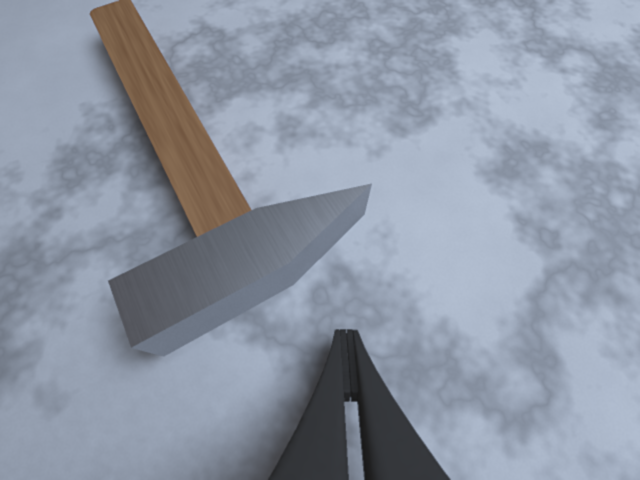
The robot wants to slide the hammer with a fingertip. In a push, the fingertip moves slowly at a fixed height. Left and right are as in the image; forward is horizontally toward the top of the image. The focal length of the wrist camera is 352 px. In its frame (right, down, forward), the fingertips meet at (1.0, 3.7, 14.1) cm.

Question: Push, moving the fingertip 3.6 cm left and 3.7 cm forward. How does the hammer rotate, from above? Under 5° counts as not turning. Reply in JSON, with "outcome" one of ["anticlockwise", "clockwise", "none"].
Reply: {"outcome": "anticlockwise"}

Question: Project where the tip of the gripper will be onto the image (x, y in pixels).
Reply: (262, 247)

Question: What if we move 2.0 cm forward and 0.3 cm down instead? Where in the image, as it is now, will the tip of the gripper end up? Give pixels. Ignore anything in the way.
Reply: (343, 287)

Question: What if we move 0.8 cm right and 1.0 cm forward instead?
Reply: (365, 309)

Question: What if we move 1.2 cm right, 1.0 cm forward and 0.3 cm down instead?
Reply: (372, 310)

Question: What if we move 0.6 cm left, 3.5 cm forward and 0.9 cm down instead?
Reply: (330, 259)
